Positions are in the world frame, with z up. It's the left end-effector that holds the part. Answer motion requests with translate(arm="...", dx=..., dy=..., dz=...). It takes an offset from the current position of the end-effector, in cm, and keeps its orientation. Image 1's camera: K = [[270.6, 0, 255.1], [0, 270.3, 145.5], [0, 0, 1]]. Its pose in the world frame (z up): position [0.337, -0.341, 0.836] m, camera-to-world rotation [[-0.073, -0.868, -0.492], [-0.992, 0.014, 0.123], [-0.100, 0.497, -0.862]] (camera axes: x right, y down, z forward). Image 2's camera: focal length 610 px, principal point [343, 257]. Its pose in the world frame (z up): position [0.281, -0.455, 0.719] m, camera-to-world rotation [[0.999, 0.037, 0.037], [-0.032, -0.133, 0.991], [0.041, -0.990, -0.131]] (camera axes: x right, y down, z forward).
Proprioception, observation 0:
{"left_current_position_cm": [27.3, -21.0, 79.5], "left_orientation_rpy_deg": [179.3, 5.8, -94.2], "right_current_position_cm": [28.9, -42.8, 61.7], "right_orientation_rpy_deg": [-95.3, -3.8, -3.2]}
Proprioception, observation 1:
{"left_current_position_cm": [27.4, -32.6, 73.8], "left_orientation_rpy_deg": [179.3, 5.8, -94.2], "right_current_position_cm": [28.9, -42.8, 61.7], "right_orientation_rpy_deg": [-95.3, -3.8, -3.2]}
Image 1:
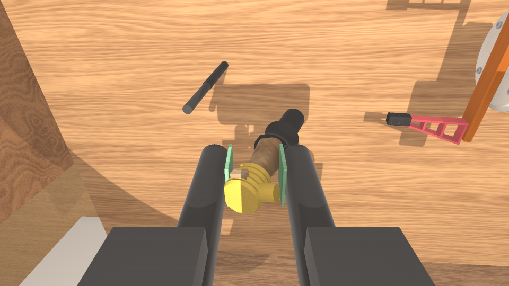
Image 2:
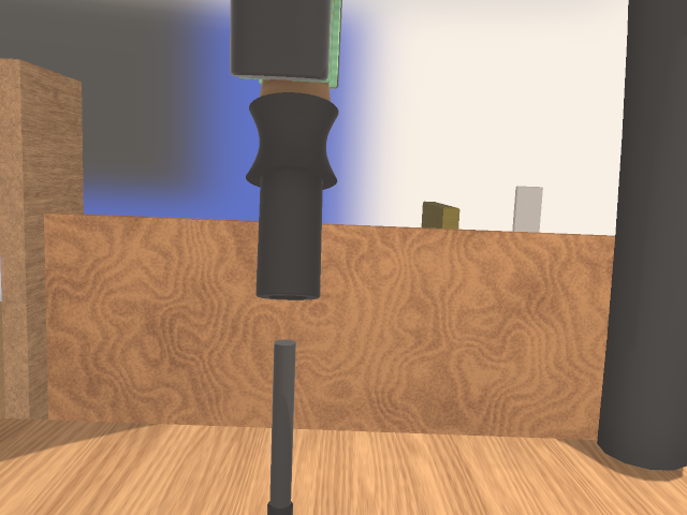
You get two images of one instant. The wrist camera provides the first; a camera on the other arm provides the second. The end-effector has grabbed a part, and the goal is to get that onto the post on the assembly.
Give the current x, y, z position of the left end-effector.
[27.4, -32.6, 73.8]

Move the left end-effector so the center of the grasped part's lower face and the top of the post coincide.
translate(arm="left", dx=-0.4, dy=7.2, dz=-2.9)

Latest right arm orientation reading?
[-95.3, -3.8, -3.2]
